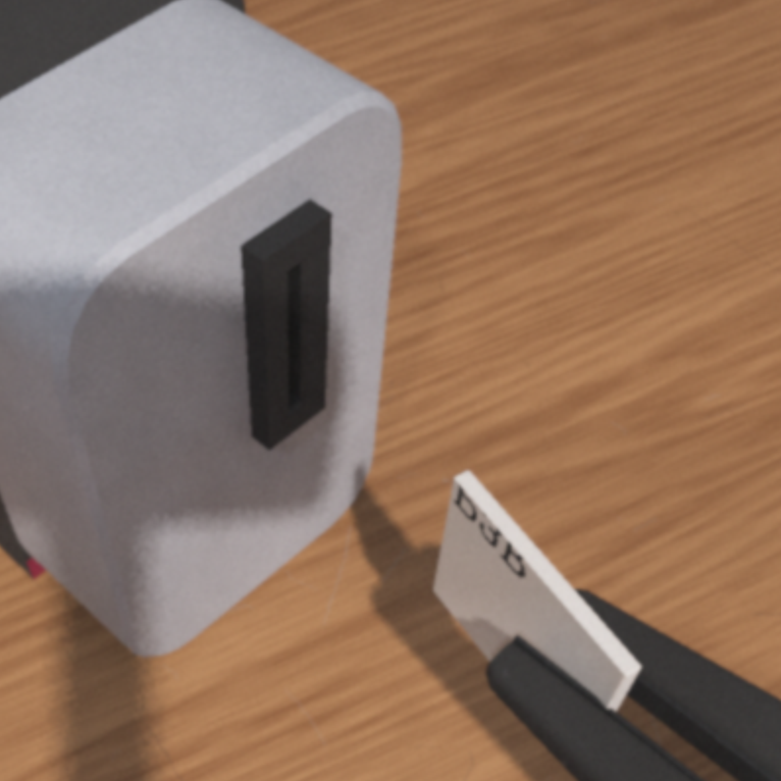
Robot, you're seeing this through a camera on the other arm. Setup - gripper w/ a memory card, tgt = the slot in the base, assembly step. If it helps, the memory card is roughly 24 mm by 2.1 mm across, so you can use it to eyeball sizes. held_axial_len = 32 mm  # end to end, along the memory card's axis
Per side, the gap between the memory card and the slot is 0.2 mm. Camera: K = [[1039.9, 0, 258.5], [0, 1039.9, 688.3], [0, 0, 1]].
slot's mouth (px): (297, 343)
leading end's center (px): (448, 534)
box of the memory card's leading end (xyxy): [432, 469, 467, 589]
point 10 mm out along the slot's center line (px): (351, 382)
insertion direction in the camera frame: [-0.69, -0.63, 0.36]
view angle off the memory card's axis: 64°
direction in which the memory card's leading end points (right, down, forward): [-0.49, -0.75, 0.43]
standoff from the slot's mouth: 32 mm
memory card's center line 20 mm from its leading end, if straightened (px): (571, 627)
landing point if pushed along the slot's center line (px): (280, 405)
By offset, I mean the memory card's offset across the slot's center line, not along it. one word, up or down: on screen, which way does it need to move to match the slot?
up
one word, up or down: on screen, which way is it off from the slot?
down
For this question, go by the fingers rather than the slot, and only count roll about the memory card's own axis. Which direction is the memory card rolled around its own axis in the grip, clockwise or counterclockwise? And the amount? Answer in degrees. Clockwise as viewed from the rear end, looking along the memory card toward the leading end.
0°
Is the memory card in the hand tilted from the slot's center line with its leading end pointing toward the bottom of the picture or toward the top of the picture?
up
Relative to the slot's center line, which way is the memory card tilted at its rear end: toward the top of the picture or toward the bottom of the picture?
down
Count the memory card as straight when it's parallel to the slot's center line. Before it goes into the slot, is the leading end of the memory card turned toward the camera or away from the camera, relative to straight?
away
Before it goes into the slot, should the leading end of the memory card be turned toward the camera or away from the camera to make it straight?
toward
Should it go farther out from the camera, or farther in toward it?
Farther in toward the camera, 6 mm.
